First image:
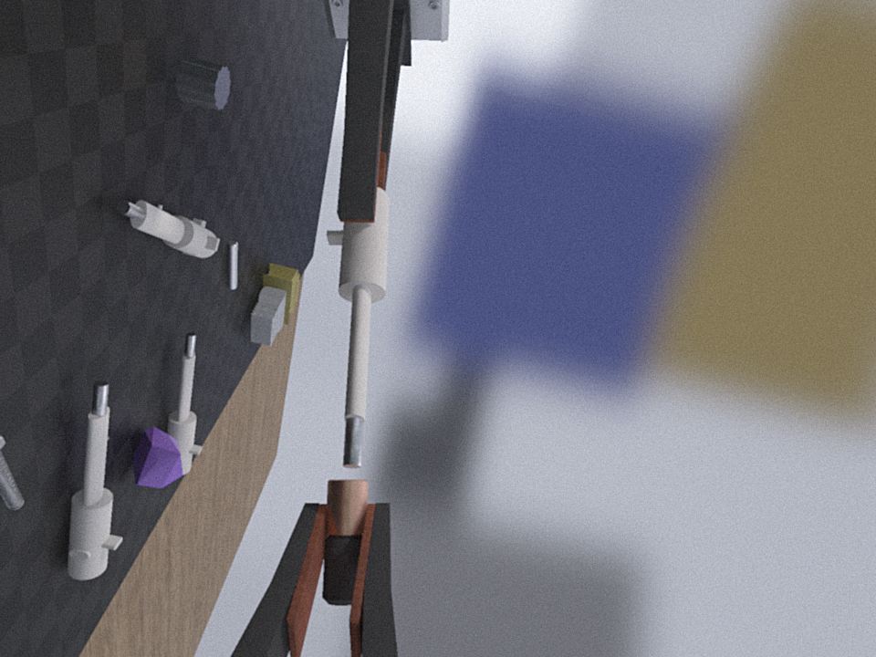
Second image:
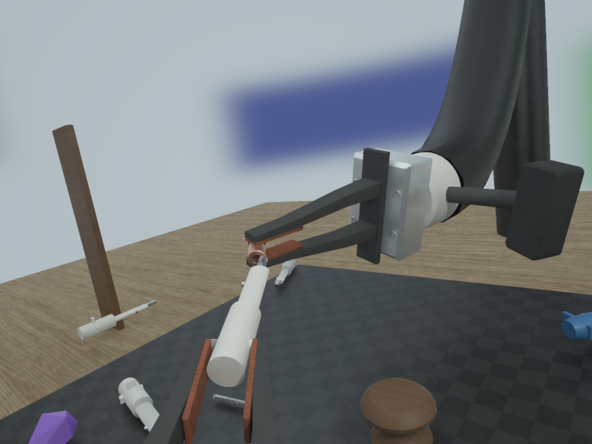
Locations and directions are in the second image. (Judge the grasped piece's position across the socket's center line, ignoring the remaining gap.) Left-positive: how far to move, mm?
4.0 mm
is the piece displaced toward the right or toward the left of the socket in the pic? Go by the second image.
toward the right
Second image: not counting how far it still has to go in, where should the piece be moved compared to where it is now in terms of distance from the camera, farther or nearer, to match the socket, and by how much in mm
farther, 1.6 mm
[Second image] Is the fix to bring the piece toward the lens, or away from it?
Away from the lens, 1.6 mm.
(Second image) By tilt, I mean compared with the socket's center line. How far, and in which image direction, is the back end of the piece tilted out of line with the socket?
10° to the left
